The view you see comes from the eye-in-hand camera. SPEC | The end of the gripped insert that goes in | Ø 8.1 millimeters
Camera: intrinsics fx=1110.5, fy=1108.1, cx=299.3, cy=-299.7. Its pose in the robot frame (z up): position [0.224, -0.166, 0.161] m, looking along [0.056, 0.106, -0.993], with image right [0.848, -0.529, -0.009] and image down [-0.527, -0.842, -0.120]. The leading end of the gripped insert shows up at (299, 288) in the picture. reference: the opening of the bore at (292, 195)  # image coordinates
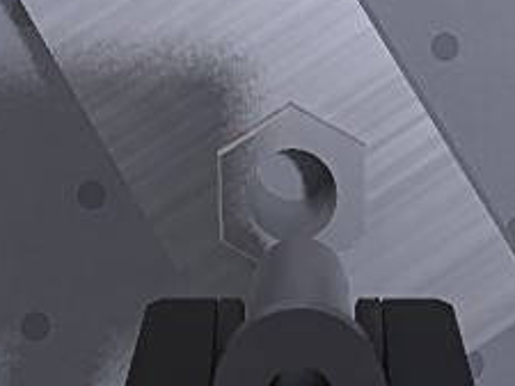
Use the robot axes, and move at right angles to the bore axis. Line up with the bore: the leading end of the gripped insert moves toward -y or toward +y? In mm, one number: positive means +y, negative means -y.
-0.3
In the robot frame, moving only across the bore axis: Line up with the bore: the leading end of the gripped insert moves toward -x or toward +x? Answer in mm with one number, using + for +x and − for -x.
-1.4
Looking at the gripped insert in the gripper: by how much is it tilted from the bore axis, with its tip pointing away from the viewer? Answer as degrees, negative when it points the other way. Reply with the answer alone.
7
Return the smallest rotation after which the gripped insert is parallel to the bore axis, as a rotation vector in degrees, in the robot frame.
[6, -4, 0]
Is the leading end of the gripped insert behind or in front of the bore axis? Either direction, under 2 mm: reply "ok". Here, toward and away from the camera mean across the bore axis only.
ok
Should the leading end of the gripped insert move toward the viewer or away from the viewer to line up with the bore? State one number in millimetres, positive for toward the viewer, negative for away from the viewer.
-1.0
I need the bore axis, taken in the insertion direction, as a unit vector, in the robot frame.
[0.00, 0.00, -1.00]
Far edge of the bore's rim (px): (290, 242)
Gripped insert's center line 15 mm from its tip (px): (299, 347)
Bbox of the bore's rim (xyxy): [248, 149, 337, 241]
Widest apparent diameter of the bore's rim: 93 px
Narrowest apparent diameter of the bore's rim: 89 px
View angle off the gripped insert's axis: 14°
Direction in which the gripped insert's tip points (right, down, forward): [0.00, 0.24, 0.97]
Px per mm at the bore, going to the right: 9.2
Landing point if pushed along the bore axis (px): (302, 186)
